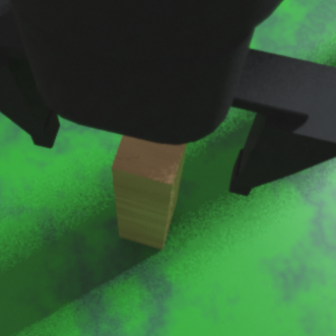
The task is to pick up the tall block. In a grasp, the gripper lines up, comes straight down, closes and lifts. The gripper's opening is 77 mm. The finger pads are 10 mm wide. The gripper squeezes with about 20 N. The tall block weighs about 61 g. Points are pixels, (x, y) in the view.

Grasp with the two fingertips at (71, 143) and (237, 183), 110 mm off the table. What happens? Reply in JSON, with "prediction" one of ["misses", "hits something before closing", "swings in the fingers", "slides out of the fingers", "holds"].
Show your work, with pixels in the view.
Way in: clear.
The fingers overlap it by 11 mm from their tips.
Width at the pads: 27 mm
Once gripped, the pads press on it head-on.
Weight: about 61 g
Center of mass: (149, 188), 4 mm horizontally from the middle of where it's gripped
The pads can hold that.
Answer: {"prediction": "holds"}
